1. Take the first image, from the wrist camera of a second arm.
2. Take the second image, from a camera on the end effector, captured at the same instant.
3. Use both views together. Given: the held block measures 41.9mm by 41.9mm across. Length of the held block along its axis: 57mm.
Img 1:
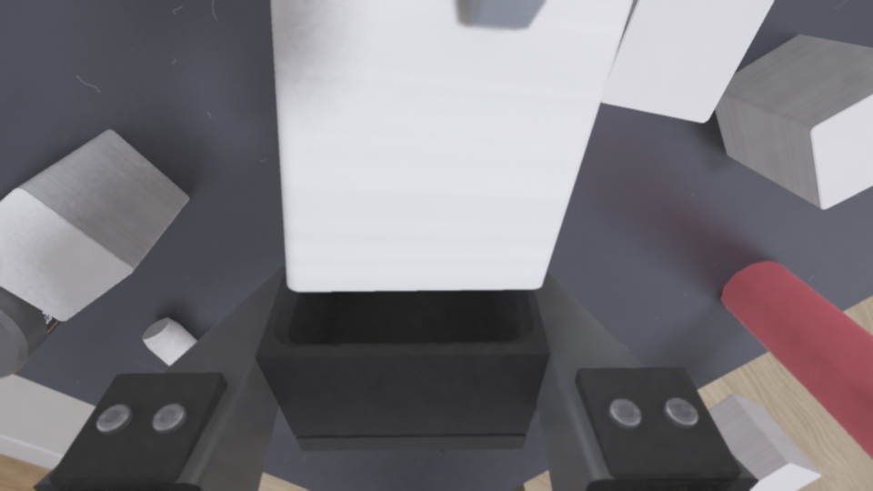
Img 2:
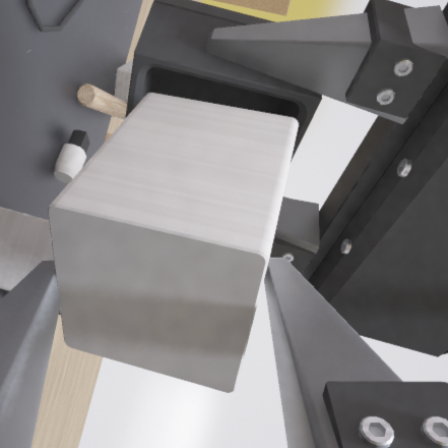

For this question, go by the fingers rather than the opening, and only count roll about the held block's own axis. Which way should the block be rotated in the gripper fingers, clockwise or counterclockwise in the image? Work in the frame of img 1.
Counterclockwise

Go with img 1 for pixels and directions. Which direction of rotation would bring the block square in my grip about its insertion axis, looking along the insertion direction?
Counterclockwise

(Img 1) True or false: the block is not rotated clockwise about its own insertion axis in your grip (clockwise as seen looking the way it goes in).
False

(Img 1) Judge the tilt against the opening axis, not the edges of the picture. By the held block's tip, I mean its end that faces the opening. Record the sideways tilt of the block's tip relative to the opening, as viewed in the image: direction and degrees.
Left, 8.9°

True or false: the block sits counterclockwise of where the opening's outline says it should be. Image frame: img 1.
True.

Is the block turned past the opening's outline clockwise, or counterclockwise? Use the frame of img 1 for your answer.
counterclockwise

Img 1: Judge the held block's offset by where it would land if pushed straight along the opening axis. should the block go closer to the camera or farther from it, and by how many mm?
farther from the camera, 3 mm

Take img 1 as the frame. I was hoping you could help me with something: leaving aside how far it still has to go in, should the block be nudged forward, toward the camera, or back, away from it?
back

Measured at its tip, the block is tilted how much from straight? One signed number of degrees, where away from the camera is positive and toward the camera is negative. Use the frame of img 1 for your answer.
-9.8°

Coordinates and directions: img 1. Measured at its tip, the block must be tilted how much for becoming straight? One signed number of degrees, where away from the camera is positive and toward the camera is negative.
+9.8°
